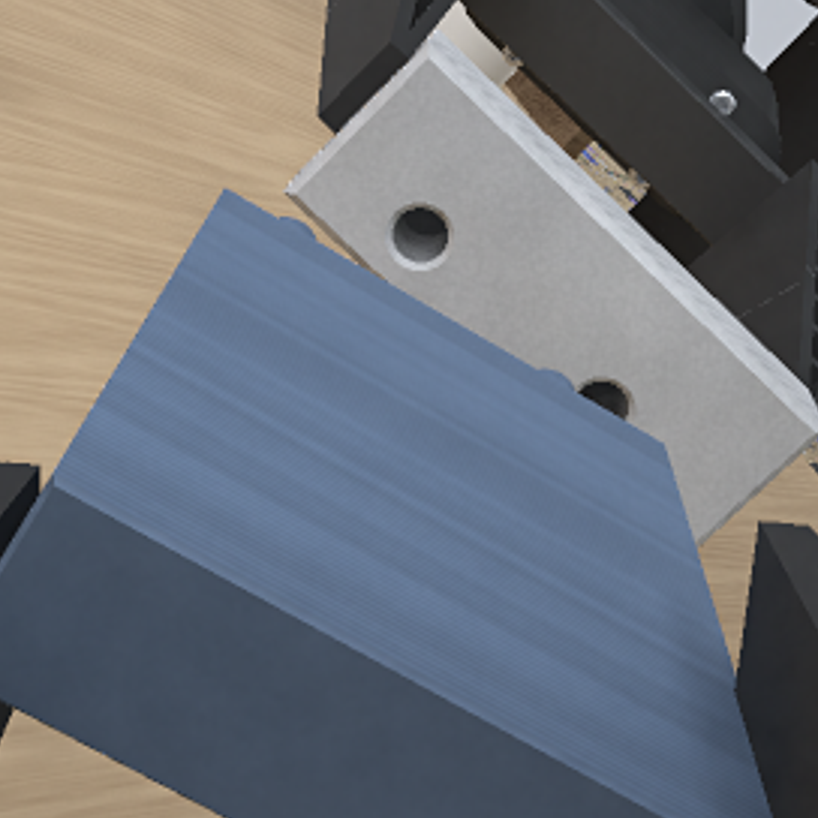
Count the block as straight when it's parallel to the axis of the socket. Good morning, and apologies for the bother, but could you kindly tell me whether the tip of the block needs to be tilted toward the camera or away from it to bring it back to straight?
Away

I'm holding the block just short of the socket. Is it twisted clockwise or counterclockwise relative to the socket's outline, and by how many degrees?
Counterclockwise, 12 degrees.

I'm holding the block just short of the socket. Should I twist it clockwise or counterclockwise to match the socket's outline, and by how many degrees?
Clockwise, 12 degrees.

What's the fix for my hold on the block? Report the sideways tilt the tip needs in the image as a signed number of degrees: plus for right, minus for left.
4°

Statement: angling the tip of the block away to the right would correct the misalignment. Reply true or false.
true

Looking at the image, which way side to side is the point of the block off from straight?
Left

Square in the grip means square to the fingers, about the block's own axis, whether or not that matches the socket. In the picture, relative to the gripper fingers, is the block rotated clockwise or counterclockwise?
It's rotated clockwise.

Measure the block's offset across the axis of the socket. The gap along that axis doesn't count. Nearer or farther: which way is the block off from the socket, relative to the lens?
Nearer

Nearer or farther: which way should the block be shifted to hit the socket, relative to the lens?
Farther

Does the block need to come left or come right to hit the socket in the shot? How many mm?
Right, 10.6 mm
